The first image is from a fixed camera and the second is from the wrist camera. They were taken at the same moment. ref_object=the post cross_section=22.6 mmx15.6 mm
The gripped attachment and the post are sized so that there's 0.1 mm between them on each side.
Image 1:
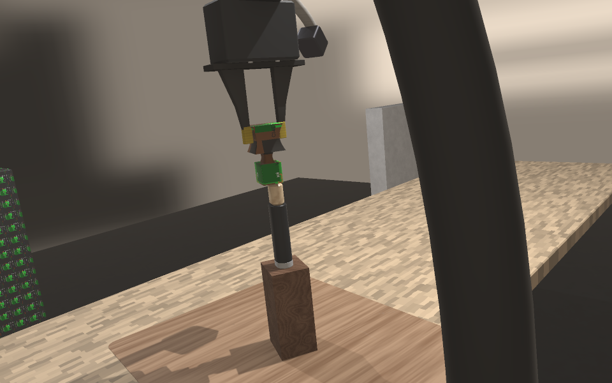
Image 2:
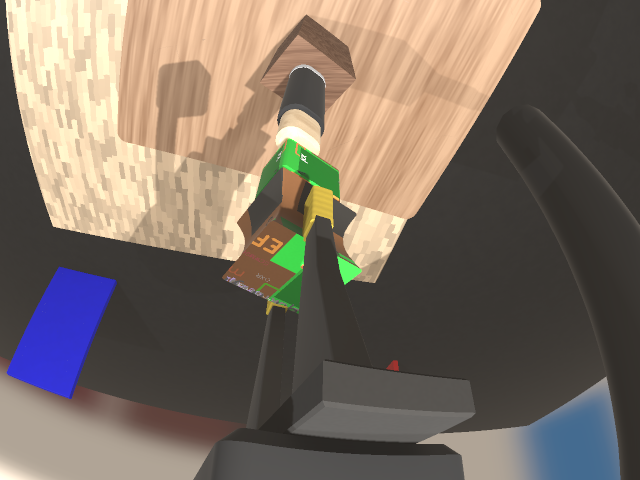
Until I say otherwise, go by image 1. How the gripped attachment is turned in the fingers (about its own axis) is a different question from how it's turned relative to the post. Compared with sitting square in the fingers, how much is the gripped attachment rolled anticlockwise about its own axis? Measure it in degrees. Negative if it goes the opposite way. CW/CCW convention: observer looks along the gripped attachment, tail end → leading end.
-16.6
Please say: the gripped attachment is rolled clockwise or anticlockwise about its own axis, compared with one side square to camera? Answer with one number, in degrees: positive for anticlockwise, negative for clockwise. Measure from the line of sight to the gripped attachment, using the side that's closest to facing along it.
15.9
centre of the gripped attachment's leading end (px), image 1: [269, 182]
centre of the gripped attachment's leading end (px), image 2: [300, 170]
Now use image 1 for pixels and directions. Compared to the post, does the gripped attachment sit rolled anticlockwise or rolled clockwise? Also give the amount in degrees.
1.7° anticlockwise
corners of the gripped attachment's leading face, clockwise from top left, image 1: [256, 182], [275, 178], [283, 182], [263, 185]
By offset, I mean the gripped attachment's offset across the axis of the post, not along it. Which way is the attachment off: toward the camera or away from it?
Toward the camera, 9.7 mm.
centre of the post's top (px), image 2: [297, 147]
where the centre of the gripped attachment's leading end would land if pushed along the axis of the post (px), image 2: [301, 166]
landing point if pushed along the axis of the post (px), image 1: [270, 185]
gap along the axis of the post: 3.3 mm
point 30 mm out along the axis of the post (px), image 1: [271, 157]
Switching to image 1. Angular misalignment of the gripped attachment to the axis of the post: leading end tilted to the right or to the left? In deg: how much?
0.0°
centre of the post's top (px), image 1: [274, 183]
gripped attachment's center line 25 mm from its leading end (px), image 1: [267, 160]
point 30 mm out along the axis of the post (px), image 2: [292, 183]
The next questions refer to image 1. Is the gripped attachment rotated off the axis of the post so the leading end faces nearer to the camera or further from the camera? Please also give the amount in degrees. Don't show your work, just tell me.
0.0°
